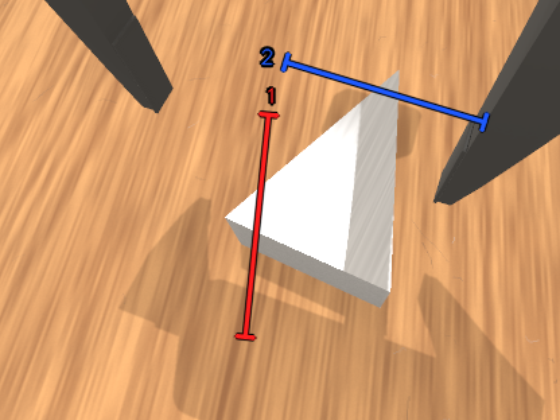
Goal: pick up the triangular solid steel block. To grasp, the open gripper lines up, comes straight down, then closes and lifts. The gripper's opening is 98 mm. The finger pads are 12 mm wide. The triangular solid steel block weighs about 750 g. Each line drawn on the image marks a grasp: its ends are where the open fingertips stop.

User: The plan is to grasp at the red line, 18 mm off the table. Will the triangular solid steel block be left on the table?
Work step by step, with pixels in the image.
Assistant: Open fingertips: (245, 336) and (268, 114)
Way in: clear.
The fingers overlap it by 13 mm from their tips.
They meet a corner or a slope.
That's too steep for friction to hold.
Answer: Yes
